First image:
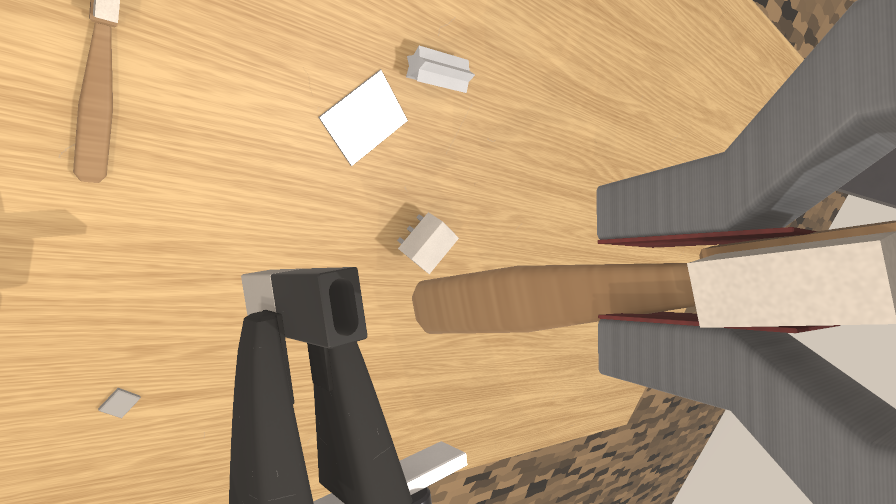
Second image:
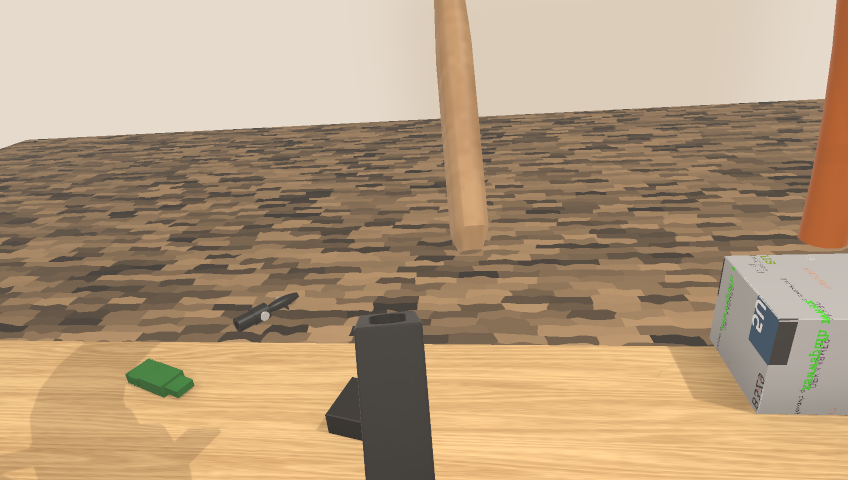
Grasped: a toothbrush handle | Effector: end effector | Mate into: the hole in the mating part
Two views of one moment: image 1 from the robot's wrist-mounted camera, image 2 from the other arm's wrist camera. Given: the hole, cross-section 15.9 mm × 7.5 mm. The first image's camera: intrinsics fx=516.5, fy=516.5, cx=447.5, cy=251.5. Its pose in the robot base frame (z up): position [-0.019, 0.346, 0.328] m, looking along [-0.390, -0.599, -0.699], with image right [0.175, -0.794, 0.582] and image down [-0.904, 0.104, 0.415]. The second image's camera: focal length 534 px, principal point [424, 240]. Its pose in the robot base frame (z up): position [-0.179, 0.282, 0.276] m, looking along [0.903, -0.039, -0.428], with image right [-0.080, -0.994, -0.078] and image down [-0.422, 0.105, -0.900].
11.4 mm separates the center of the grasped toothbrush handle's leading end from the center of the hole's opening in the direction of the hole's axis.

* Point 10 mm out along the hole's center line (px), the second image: [383, 266]
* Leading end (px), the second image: [470, 252]

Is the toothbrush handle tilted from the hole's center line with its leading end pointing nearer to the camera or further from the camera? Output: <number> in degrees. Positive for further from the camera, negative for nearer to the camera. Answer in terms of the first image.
+1

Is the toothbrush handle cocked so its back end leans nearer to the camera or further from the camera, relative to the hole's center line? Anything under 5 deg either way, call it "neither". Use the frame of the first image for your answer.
neither
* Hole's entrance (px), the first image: [344, 307]

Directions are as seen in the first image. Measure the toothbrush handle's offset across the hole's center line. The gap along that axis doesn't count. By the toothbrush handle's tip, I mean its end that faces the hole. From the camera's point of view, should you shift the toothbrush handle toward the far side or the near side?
The near side

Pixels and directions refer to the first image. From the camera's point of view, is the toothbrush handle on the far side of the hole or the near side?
The far side

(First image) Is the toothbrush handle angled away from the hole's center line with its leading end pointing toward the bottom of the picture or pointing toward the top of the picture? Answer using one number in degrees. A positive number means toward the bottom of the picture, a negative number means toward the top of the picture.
+5

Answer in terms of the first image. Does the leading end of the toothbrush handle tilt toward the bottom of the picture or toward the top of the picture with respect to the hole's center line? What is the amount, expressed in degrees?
5 deg down

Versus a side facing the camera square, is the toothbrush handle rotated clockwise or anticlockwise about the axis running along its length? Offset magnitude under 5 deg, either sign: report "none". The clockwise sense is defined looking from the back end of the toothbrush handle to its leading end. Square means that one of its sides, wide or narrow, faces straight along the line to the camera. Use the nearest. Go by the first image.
Anticlockwise
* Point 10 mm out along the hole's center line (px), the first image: [361, 308]
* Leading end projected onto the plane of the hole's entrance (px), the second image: [475, 312]
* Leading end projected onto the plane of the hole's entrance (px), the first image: [396, 305]

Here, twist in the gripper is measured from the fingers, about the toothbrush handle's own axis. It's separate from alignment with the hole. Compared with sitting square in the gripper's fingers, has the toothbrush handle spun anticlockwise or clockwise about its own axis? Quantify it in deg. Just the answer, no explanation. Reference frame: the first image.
10 deg anticlockwise
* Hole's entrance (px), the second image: [387, 318]
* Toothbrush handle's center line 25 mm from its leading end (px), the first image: [479, 302]
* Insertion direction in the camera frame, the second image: [0.08, 1.00, -0.02]
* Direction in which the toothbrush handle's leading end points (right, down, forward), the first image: [-0.61, 0.13, 0.78]
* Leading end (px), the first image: [419, 307]
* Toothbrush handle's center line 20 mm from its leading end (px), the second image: [461, 149]

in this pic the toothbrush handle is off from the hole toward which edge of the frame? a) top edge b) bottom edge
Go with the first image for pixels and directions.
a

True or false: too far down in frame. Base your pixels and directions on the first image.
False

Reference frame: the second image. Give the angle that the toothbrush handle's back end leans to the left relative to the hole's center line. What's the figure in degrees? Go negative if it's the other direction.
0
